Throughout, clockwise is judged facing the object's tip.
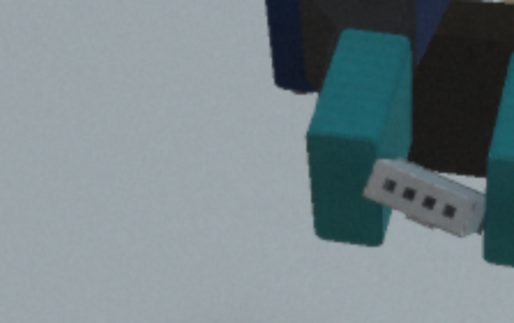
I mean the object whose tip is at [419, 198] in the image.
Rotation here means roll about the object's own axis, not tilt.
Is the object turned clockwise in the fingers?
Yes
